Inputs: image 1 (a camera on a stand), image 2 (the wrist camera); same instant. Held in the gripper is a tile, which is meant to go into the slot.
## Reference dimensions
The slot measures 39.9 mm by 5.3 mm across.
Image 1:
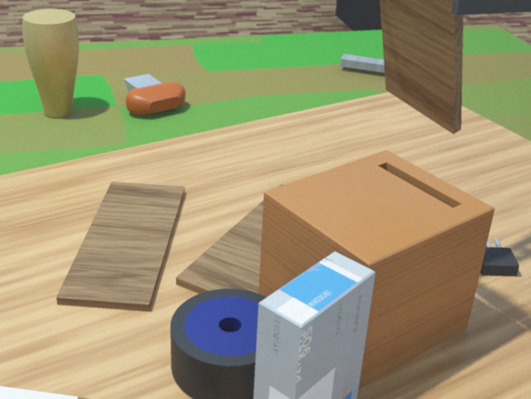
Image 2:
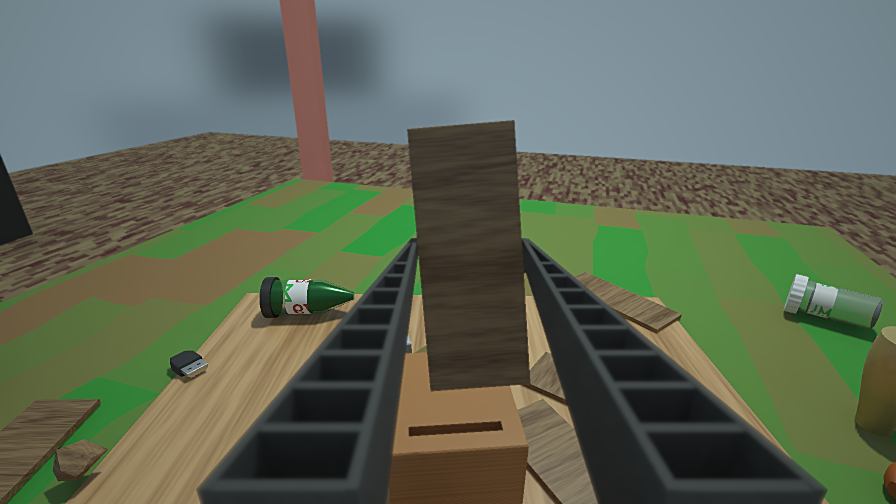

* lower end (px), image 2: x=480, y=385
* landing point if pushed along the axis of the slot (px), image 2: x=477, y=437
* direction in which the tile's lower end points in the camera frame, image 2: [0.08, 0.99, 0.12]
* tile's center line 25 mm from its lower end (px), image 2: x=475, y=323
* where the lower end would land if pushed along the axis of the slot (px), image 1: x=411, y=171
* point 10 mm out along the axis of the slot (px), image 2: x=456, y=410
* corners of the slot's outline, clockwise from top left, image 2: x=408, y=426, x=500, y=421, x=503, y=430, x=408, y=436
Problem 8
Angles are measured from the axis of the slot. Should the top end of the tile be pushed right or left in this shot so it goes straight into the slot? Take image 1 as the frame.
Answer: Right.
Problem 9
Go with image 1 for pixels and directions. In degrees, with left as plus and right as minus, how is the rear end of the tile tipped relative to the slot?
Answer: +8°
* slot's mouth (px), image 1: x=418, y=183
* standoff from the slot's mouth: 27.2 mm
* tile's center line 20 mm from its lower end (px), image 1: x=420, y=66
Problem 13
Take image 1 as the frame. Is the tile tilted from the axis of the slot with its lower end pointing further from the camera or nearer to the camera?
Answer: further
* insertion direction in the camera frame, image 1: [-0.05, 0.86, 0.51]
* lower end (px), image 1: x=422, y=109
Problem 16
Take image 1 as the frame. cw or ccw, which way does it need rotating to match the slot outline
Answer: ccw
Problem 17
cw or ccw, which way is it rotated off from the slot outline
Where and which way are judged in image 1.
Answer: cw
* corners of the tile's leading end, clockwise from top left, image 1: x=385, y=90, x=393, y=86, x=461, y=129, x=453, y=134
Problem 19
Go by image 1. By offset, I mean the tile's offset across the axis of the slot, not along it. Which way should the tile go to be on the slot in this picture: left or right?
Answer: right
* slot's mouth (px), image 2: x=455, y=428
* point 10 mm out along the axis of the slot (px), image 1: x=422, y=161
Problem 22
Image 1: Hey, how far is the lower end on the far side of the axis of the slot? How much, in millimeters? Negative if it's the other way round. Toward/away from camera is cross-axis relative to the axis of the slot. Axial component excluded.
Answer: 9.8
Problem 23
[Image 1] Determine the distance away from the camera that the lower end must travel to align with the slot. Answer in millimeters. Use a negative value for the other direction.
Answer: -9.8
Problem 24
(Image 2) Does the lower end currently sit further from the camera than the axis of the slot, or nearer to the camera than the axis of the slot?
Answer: nearer
